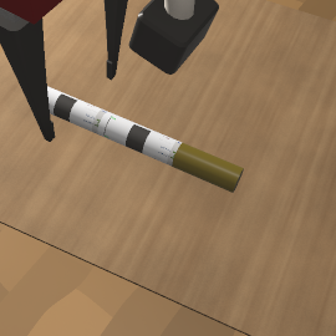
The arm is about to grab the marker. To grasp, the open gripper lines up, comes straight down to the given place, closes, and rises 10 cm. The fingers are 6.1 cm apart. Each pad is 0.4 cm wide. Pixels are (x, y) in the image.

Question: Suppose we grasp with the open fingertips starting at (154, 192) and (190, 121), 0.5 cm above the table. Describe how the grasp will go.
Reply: It's held firmly, and lifts cleanly.
